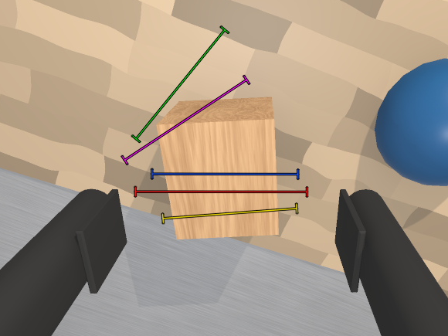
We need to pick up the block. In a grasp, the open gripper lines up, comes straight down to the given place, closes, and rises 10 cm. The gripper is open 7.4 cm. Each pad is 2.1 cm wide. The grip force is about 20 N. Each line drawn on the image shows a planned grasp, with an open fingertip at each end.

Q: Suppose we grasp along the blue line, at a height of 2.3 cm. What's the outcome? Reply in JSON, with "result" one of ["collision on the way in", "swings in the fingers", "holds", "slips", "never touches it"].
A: {"result": "holds"}
